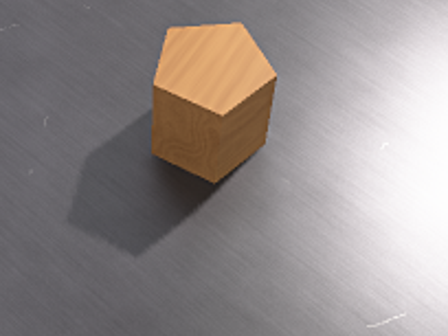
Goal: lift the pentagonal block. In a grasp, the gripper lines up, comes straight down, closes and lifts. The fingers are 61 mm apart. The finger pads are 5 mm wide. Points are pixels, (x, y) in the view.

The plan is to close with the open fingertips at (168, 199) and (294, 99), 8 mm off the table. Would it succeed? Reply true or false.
true
